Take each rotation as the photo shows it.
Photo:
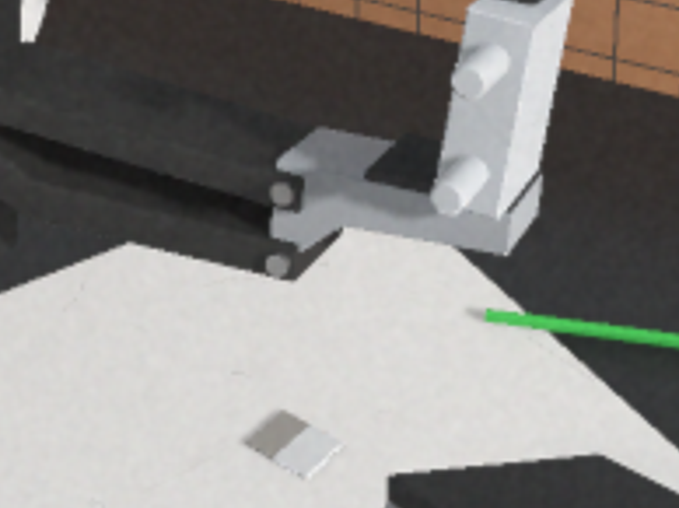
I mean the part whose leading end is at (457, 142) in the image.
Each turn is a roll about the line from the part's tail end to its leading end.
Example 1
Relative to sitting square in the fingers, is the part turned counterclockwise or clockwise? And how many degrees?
4° clockwise

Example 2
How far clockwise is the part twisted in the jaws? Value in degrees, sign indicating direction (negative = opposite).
4

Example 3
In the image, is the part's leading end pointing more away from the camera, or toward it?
Toward
